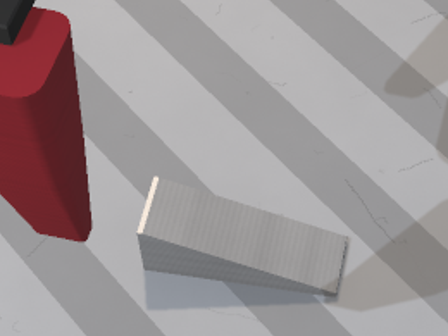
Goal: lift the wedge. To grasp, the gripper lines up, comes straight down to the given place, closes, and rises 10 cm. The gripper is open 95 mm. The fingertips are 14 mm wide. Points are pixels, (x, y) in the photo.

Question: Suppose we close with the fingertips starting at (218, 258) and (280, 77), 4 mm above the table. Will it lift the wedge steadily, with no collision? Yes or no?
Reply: No
